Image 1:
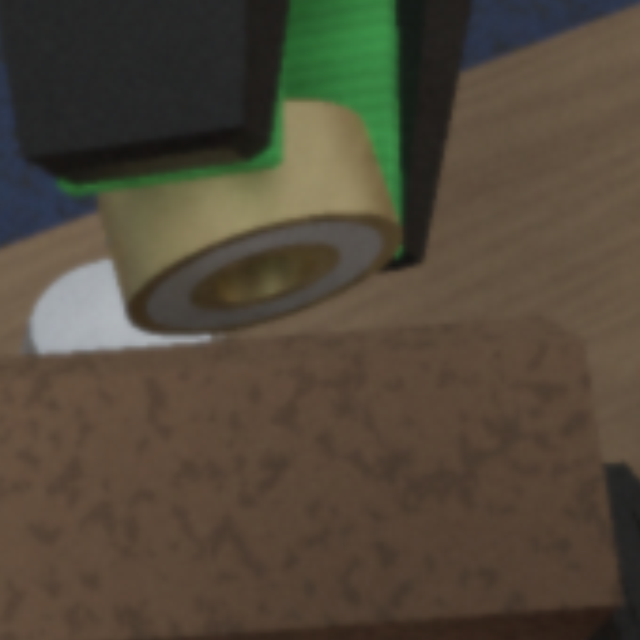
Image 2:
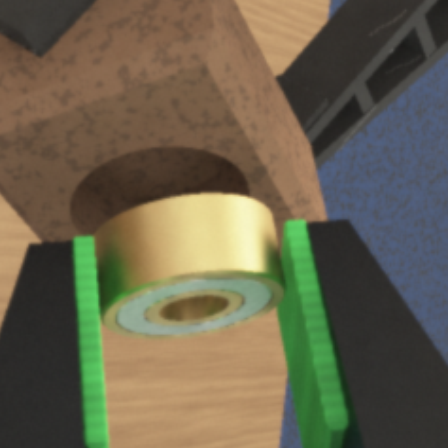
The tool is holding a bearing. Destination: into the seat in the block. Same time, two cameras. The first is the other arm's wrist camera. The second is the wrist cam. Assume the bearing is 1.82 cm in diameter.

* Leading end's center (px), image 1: (265, 277)
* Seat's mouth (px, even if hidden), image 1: (236, 387)
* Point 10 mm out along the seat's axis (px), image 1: (227, 233)
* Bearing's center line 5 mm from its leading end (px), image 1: (243, 205)
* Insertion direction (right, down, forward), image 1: [0.07, 0.89, -0.46]
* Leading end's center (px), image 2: (181, 233)
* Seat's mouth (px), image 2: (159, 203)
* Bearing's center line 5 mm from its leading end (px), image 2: (189, 280)
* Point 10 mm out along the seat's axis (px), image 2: (170, 284)
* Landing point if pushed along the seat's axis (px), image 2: (174, 184)
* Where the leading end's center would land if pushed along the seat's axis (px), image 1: (272, 374)
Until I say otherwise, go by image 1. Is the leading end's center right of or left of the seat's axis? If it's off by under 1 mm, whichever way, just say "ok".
Right
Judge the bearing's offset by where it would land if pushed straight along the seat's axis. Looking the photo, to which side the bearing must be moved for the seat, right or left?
Left
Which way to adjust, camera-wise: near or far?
Far.
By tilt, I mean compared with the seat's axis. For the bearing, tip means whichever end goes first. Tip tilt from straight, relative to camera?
3° toward the camera.
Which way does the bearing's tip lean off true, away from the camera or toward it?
Toward
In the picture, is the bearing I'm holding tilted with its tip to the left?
No
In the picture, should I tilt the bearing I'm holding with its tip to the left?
Yes
